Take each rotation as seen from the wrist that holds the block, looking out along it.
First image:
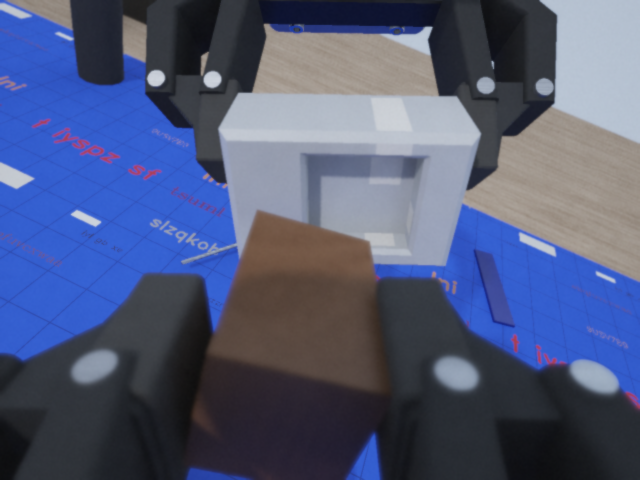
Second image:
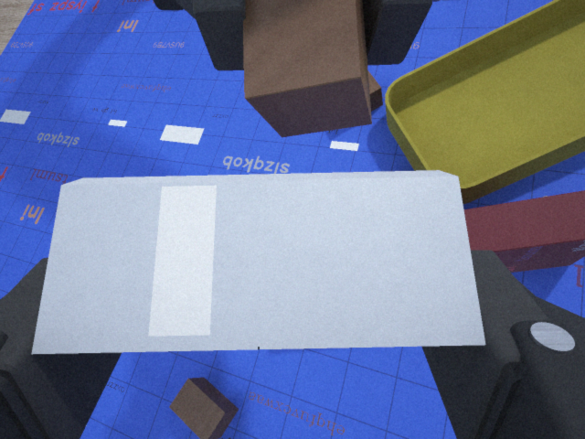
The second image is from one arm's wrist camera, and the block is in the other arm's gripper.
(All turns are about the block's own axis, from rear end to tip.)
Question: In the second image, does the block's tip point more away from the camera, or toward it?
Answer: Toward
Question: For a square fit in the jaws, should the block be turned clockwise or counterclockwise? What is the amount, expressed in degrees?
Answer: Counterclockwise, 17°
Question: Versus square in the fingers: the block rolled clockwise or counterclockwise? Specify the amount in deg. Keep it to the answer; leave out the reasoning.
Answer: Clockwise, 17°
